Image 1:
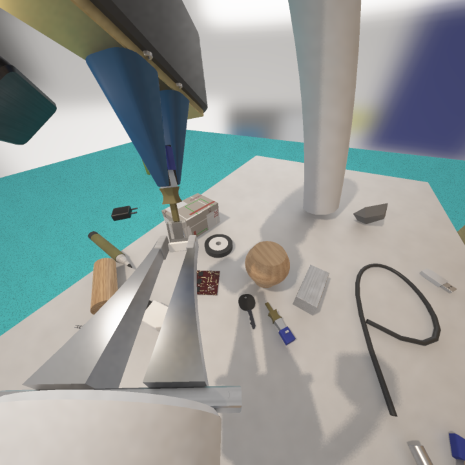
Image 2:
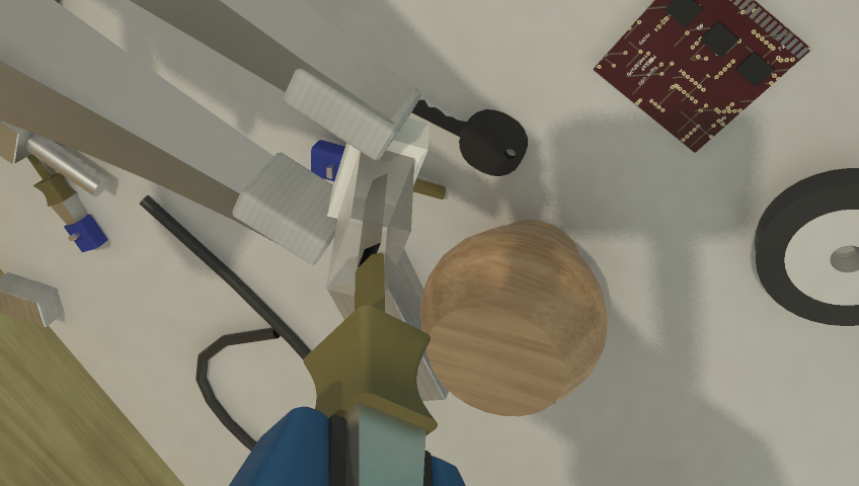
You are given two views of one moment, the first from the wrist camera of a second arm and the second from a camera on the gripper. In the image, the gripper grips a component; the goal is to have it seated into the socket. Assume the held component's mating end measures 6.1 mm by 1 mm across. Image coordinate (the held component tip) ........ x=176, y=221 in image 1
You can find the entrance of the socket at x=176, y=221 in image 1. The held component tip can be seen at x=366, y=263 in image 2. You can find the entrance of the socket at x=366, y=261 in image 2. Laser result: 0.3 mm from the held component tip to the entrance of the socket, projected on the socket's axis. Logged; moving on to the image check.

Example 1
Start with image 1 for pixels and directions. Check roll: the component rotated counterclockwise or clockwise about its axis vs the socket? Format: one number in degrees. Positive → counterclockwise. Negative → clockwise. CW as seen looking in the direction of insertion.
-21

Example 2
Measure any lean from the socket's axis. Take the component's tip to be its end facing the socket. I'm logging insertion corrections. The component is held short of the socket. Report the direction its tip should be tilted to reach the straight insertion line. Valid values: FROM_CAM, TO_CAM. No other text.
FROM_CAM

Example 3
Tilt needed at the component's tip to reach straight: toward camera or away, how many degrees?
Away, 4°

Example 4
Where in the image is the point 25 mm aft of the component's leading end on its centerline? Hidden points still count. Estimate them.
x=169, y=189

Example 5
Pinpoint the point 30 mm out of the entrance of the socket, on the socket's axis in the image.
x=169, y=183

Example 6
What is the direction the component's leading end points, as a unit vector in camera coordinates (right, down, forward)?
[0.10, 0.95, 0.30]

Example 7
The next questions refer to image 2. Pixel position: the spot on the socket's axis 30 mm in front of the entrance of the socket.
x=343, y=466

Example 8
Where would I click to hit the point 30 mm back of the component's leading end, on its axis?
x=366, y=467

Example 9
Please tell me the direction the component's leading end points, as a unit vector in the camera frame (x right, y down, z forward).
[-0.06, -0.67, 0.74]

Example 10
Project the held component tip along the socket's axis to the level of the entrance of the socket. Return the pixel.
x=367, y=261

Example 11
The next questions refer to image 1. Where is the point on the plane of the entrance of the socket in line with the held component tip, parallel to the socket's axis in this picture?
x=176, y=221
